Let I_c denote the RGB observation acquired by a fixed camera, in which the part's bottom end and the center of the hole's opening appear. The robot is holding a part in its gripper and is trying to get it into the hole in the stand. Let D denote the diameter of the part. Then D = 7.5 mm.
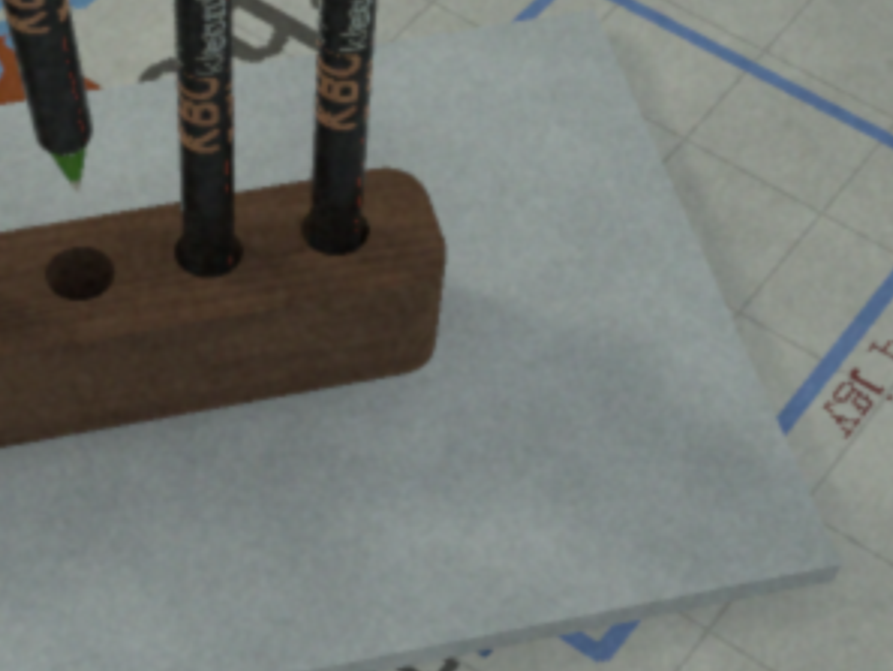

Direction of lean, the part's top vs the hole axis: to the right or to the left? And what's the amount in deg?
3° left
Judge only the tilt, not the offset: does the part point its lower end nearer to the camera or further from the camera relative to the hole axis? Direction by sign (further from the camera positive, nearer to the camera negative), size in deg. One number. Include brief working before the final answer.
Lower end at (77, 189)
30 mm back along its center line: (52, 76)
If it were straight, that would be at (61, 29)
The difference has a component of 41.3 px nearer to the camera
At about 5.9 px/mm, that's 41.3 / 5.9 = 7.0 mm
Its top leans asin(7.0 / 30) = 13° that way, so its lower end points further from the camera
So: +13
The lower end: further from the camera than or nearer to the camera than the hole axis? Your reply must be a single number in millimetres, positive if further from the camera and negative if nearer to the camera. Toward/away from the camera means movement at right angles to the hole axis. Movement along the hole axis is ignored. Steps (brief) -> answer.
Lower end at (77, 189), hole at (80, 273)
Gap along the axis ≈ 20.7 mm
Pushed straight in, it lands at (86, 284)
Its miss has a component of 11.3 px nearer to the camera
Scale that way ≈ 5.47 px/mm
Offset = 11.3 / 5.47 = 2.1 mm
So: -2.1
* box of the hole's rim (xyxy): [45, 246, 115, 301]
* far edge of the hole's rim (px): (77, 246)
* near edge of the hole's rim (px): (82, 300)
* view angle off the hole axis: 39°
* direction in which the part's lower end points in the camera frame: [0.03, 0.36, 0.93]
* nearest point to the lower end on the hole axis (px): (70, 178)
